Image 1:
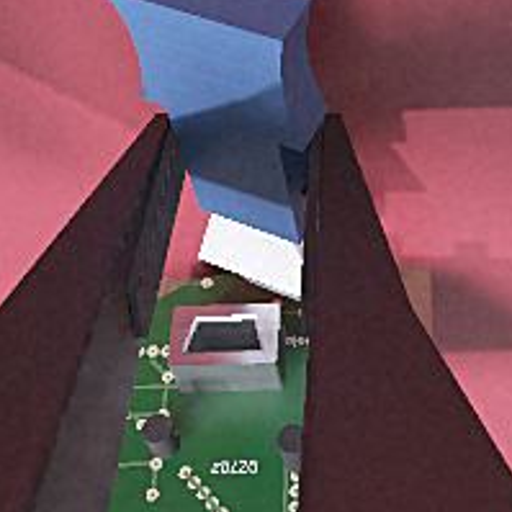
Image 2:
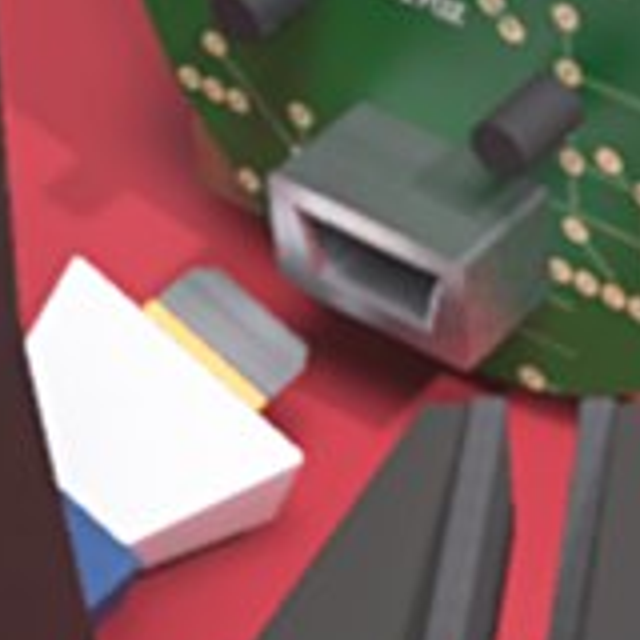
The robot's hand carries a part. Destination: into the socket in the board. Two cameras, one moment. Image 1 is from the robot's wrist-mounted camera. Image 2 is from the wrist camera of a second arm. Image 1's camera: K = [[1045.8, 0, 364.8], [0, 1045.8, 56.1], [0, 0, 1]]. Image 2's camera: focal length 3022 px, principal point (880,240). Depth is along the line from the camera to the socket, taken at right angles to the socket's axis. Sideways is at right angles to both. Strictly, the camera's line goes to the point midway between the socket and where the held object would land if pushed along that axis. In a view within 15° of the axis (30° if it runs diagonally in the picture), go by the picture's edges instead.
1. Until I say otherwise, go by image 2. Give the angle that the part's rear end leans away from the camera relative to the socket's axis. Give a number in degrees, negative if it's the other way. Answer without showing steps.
0

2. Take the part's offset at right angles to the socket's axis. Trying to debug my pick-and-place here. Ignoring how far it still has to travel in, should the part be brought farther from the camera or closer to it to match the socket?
Closer

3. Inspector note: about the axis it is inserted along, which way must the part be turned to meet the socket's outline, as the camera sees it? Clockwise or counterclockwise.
counterclockwise
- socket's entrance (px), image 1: (224,334)
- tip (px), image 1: (279,282)
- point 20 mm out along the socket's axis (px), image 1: (202,272)
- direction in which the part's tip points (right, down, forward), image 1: [0.07, 0.67, 0.74]
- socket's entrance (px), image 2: (369,272)
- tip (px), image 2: (257,320)
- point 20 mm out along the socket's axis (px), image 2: (184,433)
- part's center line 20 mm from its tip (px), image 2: (71,478)
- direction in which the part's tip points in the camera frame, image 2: [0.54, -0.55, 0.64]
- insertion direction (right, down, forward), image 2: [0.54, -0.55, 0.64]
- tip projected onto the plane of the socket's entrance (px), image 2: (282,298)
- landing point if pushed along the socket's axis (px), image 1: (282,291)
